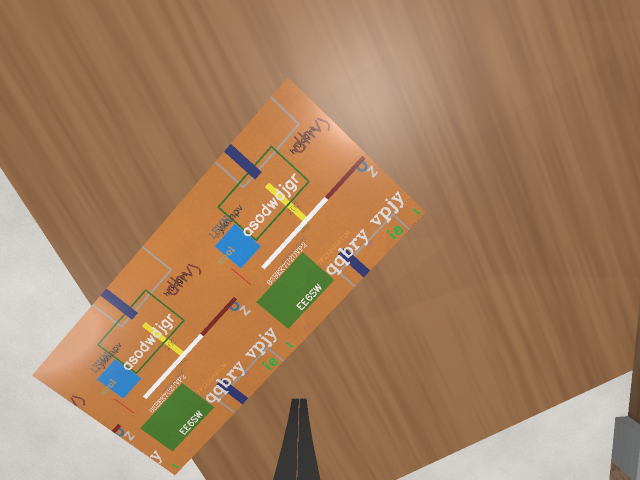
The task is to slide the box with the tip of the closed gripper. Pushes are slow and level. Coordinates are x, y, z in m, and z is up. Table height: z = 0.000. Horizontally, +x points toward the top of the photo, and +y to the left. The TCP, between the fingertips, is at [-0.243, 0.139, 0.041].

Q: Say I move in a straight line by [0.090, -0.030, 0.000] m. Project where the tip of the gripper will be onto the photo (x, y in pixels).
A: [392, 140]

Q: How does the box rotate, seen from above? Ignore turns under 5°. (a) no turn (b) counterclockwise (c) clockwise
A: b
